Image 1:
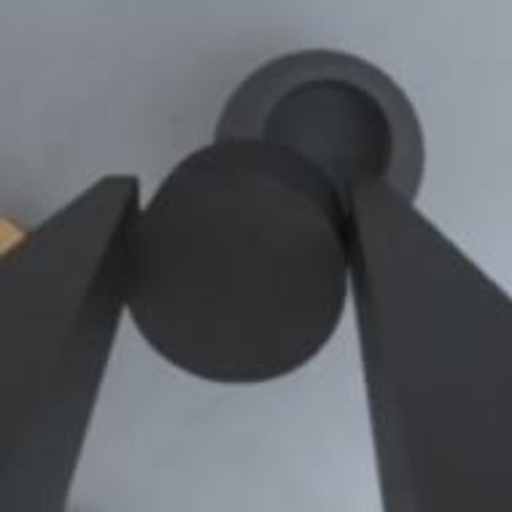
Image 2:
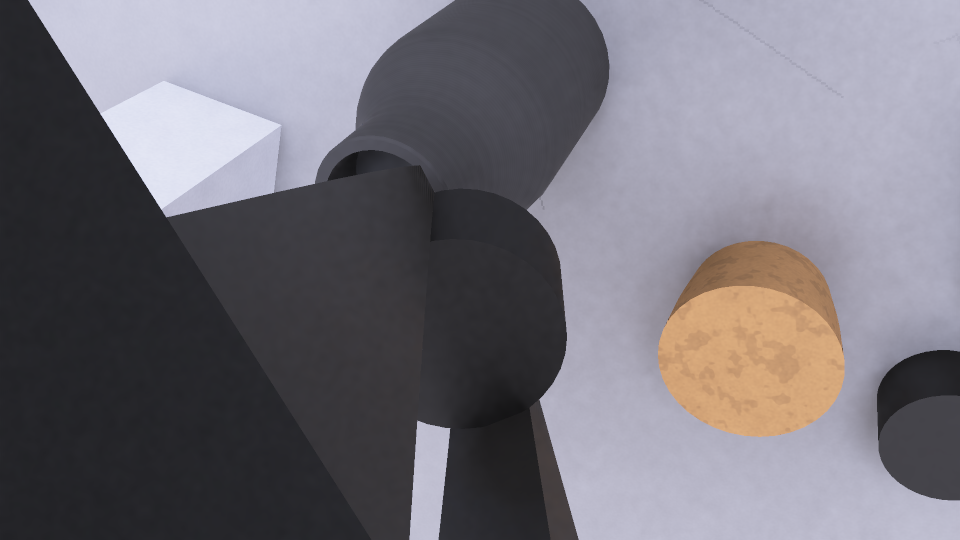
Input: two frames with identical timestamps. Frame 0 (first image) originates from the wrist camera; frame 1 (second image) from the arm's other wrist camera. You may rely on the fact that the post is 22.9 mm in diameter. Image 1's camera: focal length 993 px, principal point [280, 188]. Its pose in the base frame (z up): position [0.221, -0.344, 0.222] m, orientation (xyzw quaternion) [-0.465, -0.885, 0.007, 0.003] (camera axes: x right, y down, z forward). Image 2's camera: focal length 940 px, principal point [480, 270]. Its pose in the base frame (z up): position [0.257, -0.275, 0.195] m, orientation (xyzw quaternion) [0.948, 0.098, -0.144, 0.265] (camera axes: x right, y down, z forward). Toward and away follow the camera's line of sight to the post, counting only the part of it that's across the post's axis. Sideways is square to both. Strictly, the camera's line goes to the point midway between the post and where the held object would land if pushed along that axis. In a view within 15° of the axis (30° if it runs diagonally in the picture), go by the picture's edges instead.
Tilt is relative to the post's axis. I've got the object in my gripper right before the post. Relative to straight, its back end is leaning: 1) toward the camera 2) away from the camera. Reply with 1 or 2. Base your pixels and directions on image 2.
1
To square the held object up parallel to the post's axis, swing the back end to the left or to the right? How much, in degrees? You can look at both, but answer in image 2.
11° left
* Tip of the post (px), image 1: [327, 144]
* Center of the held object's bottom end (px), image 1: [248, 235]
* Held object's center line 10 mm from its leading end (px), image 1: [239, 261]
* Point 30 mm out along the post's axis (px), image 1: [340, 128]
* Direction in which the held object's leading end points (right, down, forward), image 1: [0.07, -0.28, 0.96]
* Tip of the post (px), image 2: [382, 209]
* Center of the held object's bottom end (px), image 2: [464, 278]
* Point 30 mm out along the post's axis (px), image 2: [282, 312]
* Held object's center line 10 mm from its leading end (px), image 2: [460, 312]
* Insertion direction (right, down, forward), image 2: [0.32, -0.47, 0.82]
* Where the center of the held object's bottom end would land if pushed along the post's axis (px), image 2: [485, 248]
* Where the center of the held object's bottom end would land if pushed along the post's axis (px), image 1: [250, 233]
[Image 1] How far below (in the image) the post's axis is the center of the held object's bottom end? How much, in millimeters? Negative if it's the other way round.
12.6
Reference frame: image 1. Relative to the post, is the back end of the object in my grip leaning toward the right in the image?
No
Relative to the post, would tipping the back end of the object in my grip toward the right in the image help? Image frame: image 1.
Yes
